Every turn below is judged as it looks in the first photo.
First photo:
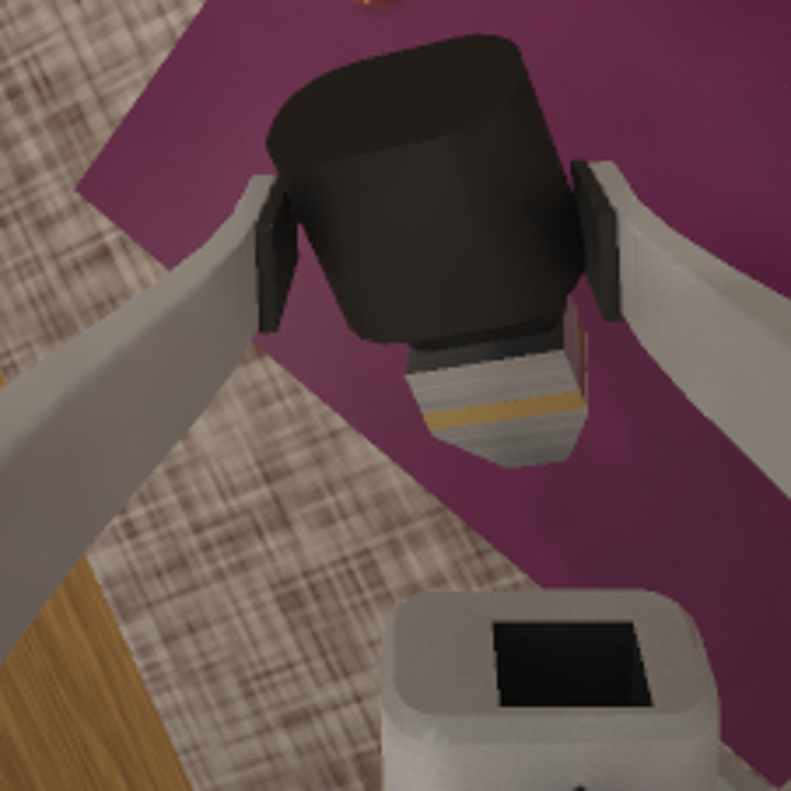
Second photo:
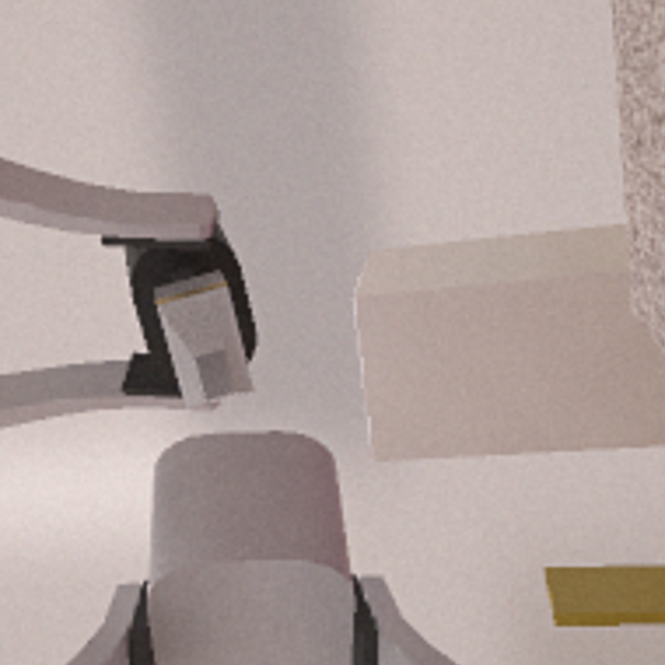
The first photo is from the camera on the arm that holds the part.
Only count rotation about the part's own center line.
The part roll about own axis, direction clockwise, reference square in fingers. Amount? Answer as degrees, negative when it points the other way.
9
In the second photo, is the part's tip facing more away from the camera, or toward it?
toward
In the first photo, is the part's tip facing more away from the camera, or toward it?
away
